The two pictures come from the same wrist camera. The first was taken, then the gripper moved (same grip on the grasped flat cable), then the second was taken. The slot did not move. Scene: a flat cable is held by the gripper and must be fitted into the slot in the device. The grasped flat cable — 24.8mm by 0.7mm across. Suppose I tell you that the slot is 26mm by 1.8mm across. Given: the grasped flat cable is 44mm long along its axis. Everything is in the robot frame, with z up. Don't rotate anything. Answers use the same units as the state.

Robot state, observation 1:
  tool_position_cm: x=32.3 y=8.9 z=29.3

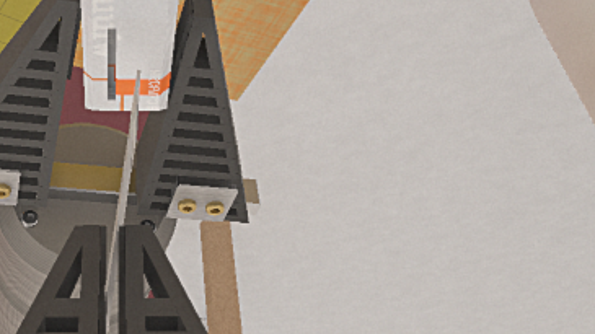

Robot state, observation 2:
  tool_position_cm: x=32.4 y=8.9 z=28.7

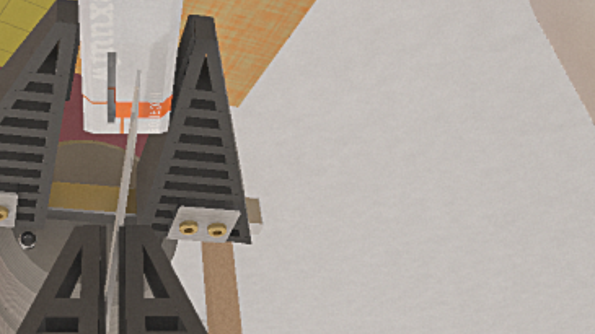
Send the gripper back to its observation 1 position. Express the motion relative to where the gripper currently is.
x=-0.1 y=0.0 z=0.6
